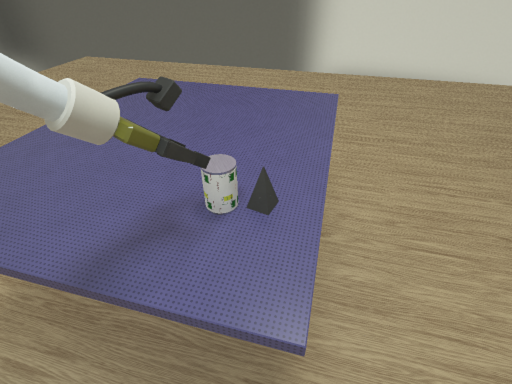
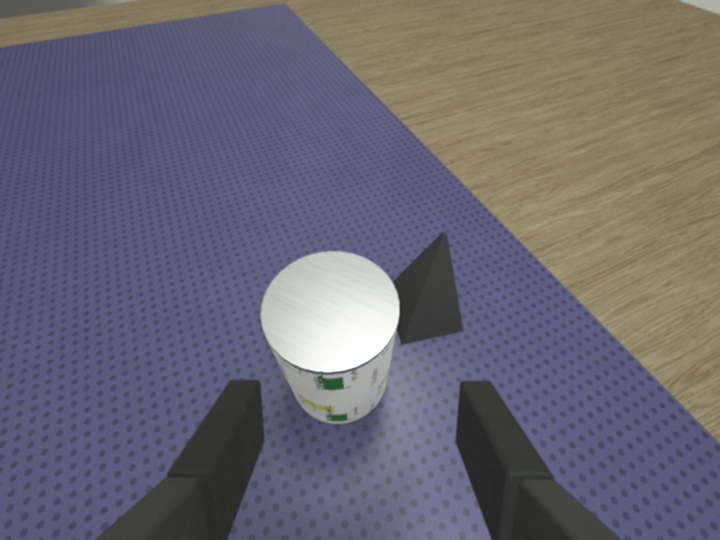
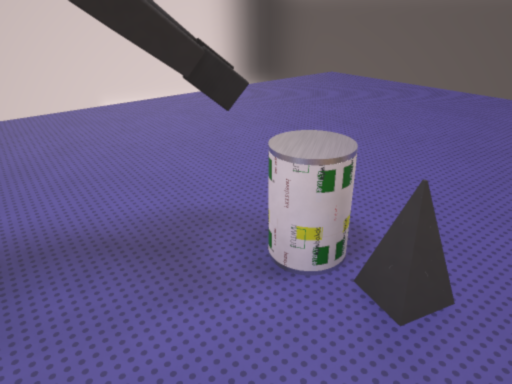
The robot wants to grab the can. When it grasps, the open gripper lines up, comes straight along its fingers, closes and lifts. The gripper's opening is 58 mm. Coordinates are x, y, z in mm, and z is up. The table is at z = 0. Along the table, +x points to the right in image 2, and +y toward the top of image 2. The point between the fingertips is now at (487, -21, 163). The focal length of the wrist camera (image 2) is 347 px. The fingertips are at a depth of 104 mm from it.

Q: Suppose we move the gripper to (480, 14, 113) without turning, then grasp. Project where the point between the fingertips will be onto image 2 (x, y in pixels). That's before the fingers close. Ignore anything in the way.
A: (345, 362)

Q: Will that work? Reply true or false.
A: false
